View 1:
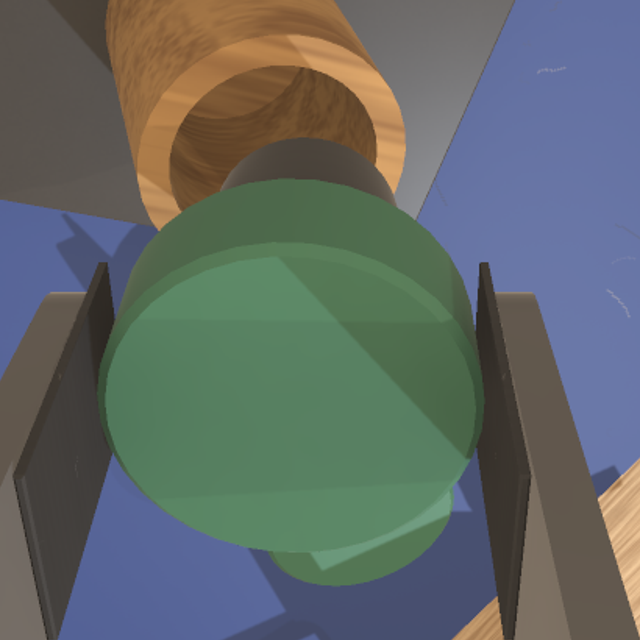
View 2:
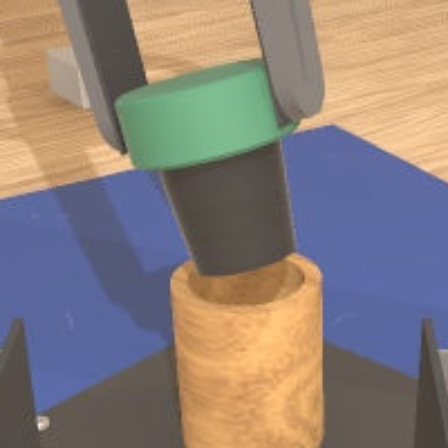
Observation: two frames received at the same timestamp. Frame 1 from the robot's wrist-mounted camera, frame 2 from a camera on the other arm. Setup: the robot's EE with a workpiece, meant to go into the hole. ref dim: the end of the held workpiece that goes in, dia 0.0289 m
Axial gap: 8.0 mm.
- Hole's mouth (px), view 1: [275, 164]
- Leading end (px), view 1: [306, 222]
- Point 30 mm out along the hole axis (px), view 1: [326, 289]
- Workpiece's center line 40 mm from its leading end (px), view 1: [292, 397]
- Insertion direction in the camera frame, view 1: [-0.26, -0.61, 0.75]
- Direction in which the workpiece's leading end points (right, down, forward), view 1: [0.00, -0.56, 0.83]
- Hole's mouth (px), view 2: [245, 278]
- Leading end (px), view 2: [246, 258]
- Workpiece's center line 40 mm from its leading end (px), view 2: [203, 92]
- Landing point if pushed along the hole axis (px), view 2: [247, 288]
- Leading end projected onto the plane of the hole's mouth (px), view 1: [294, 192]

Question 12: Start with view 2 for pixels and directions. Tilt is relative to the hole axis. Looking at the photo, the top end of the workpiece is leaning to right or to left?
left

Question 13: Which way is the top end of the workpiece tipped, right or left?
It's tipped left.

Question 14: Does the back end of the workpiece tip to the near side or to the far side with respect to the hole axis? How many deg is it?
Far side, 11.1°

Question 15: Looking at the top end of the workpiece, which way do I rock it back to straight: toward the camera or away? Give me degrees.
Toward the camera, 11.1°

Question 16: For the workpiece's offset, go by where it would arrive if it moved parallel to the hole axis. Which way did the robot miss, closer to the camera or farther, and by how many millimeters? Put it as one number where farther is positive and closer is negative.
-5.5 mm

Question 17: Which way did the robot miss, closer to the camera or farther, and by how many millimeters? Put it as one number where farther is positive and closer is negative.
-5.5 mm

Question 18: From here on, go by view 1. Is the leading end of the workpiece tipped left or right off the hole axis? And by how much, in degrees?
Right, 12.6°

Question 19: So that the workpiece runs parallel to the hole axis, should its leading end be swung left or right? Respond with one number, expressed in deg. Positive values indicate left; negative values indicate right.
12.6

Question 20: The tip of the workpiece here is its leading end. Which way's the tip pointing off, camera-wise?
Away from the camera.

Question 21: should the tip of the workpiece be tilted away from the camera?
no
